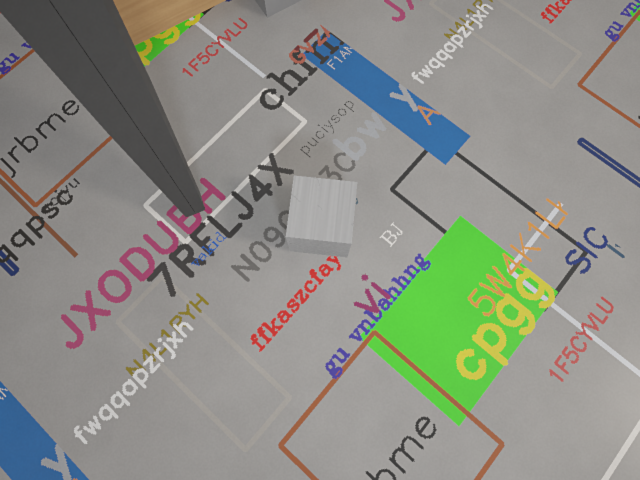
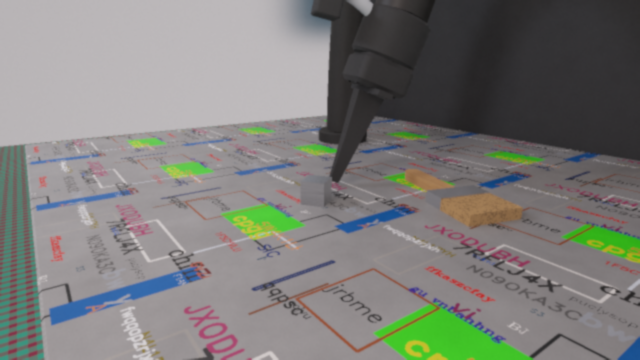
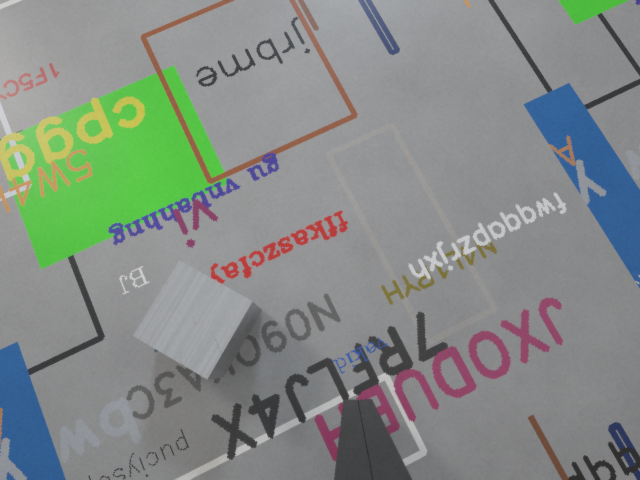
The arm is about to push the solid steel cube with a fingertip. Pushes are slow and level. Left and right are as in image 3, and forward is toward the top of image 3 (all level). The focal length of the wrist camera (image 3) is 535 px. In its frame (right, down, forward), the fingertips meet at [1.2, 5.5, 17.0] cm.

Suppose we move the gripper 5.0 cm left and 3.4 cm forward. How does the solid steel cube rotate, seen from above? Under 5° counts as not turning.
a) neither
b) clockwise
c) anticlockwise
c

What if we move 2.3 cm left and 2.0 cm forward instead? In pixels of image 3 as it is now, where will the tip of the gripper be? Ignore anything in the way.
[285, 349]

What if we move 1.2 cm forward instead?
[357, 373]
